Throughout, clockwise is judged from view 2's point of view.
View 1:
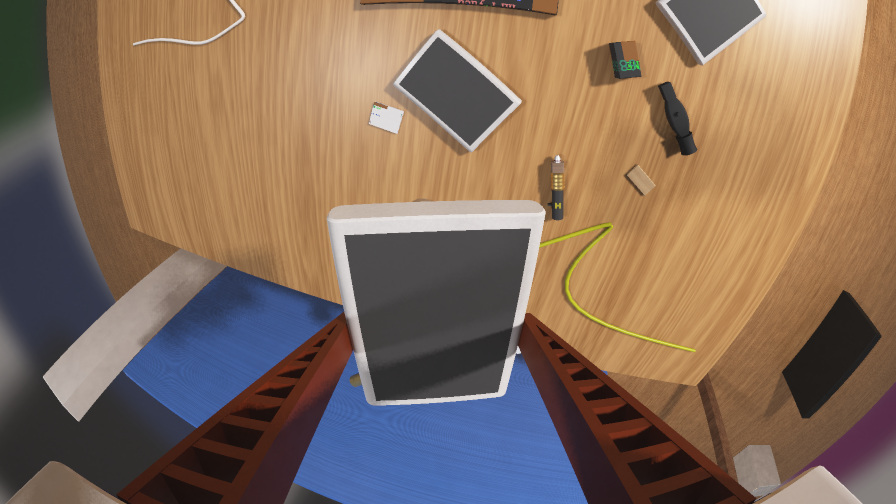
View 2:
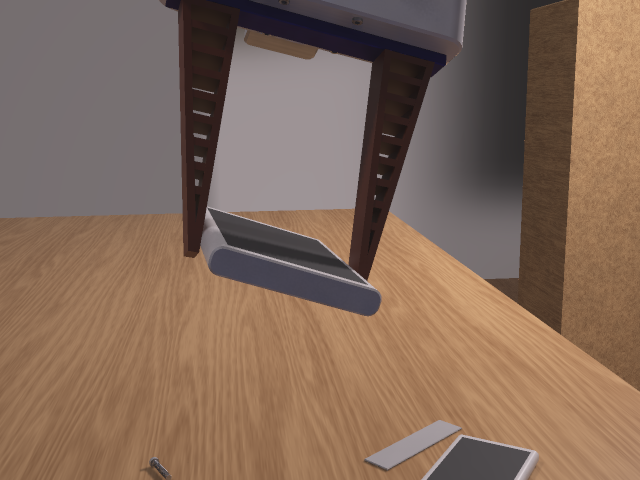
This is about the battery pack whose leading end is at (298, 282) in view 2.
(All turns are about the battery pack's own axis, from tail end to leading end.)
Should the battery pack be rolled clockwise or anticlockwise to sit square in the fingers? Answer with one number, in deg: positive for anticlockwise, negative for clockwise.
5
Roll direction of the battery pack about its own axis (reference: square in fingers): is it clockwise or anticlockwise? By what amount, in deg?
Clockwise, 5 degrees
